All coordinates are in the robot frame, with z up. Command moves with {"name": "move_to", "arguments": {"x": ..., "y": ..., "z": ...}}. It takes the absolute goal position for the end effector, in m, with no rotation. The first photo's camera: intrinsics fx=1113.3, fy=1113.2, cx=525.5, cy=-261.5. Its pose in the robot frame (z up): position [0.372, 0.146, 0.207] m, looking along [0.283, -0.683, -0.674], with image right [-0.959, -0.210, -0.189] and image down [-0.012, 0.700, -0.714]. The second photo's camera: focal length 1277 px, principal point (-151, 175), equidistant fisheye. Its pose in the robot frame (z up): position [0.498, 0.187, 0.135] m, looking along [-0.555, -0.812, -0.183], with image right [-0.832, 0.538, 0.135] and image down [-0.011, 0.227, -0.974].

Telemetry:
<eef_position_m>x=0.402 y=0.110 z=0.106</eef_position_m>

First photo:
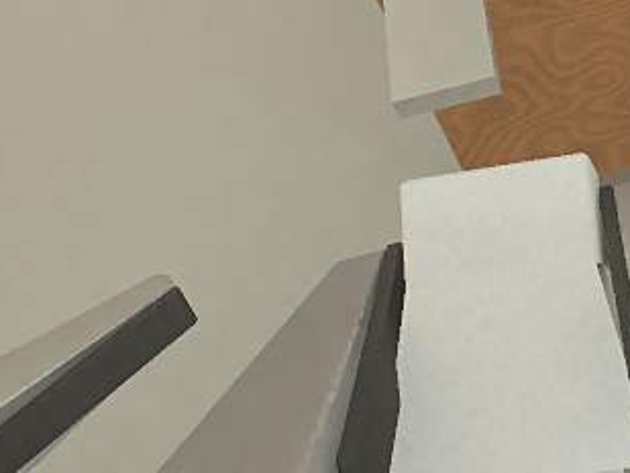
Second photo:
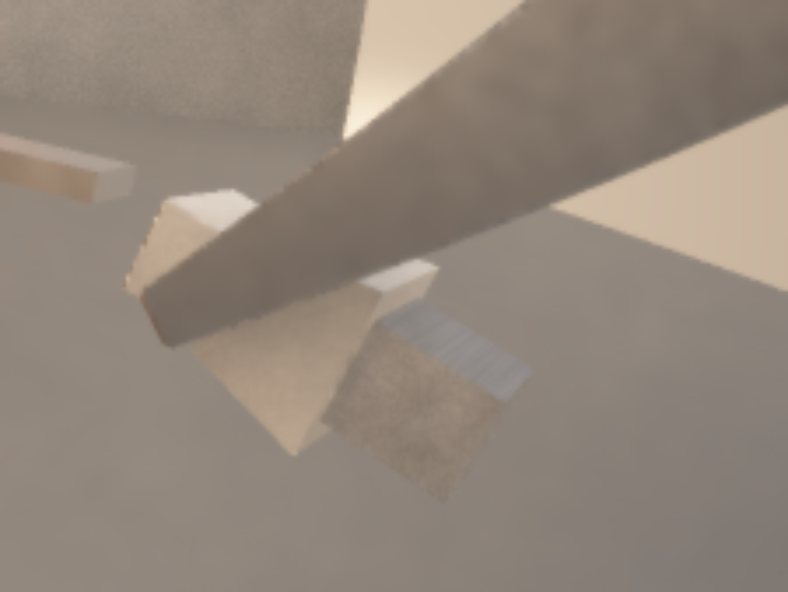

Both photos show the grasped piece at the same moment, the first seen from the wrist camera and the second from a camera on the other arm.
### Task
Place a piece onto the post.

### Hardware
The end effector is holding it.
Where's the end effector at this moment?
x=0.402 y=0.110 z=0.106

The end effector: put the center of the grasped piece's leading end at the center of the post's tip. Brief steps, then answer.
Now at x=0.402 y=0.110 z=0.106
Move by x=0.005 y=-0.005 z=0.004
x: 0.402 + 0.005 = 0.407
y: 0.110 - 0.005 = 0.105
z: 0.106 + 0.004 = 0.110
Final answer: {"name": "move_to", "arguments": {"x": 0.407, "y": 0.105, "z": 0.110}}

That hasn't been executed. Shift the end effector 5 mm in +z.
{"name": "move_to", "arguments": {"x": 0.402, "y": 0.110, "z": 0.111}}
